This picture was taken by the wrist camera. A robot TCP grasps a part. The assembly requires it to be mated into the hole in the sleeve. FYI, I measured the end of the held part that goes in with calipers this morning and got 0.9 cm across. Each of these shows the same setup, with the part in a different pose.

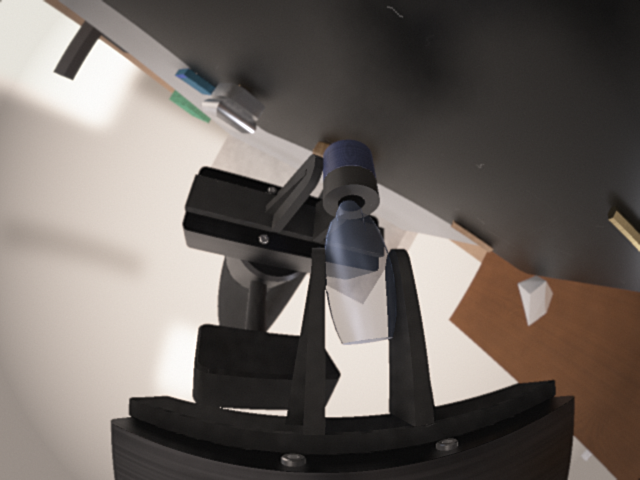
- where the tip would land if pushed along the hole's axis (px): (347, 201)
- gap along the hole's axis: 1.9 mm

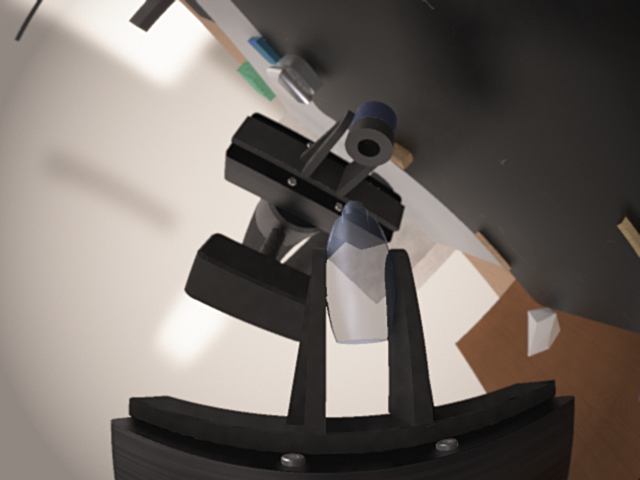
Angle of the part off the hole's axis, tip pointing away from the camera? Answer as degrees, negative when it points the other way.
2
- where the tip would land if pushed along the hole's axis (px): (368, 152)
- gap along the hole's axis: 29.7 mm

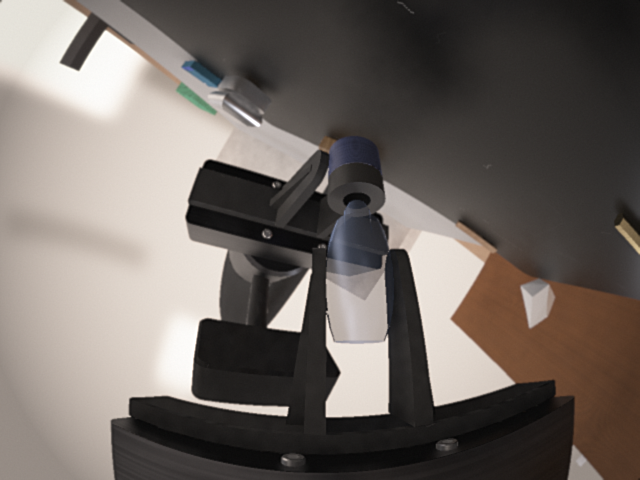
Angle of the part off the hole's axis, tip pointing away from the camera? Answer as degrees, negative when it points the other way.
0
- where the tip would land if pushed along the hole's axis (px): (356, 201)
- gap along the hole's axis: 1.6 mm

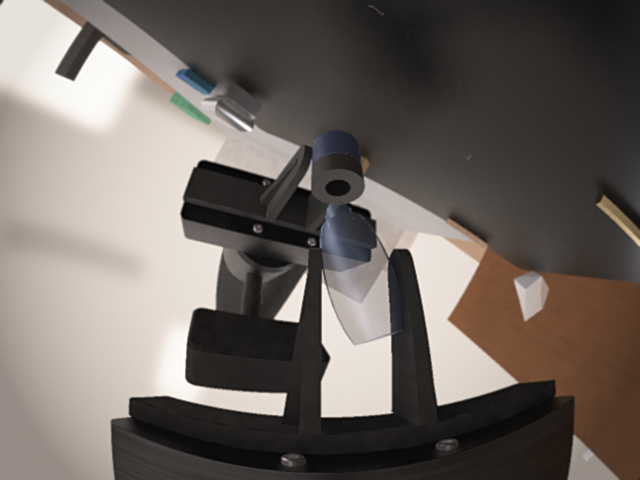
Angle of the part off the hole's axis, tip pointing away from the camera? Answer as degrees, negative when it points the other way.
-1
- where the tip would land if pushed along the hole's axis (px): (335, 184)
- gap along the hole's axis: 10.4 mm

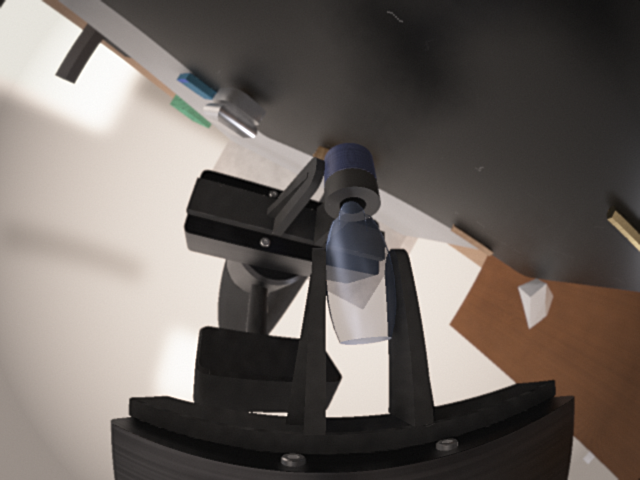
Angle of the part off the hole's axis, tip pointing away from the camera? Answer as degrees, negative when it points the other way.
1
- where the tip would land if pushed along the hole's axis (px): (350, 203)
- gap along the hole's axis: 1.7 mm

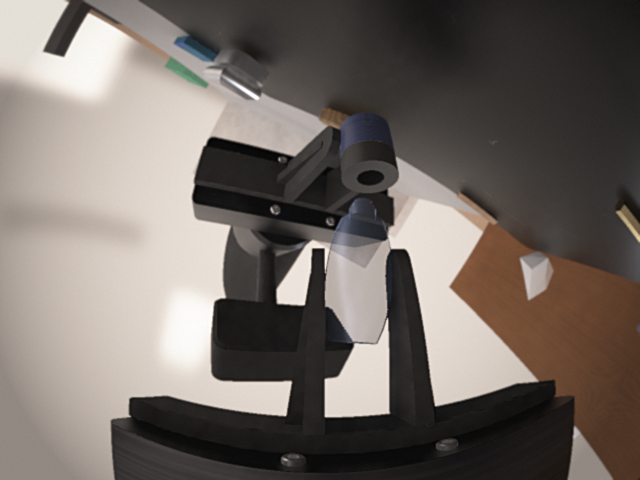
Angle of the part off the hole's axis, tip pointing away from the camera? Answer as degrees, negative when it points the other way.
2
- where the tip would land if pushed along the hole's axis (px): (361, 180)
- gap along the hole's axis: 9.0 mm

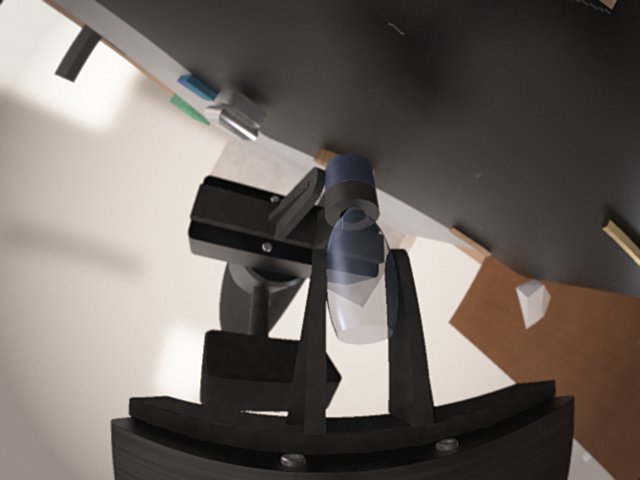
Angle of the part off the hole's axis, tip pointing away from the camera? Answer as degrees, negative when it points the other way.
13
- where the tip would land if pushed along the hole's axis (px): (353, 211)
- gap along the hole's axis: 0.8 mm

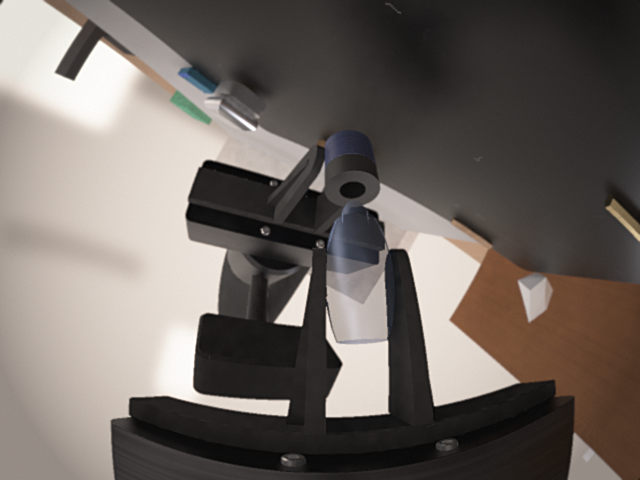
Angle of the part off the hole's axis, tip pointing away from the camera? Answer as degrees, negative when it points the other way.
0
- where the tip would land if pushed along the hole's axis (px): (352, 190)
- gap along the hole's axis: 7.2 mm
